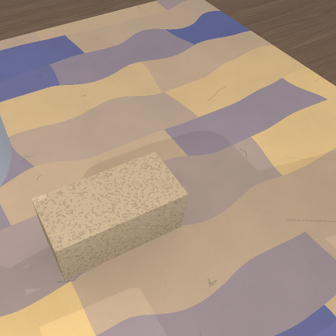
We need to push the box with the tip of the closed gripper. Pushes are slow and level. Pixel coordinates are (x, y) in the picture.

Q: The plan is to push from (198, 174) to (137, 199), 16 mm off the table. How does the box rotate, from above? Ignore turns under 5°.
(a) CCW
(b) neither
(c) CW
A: b
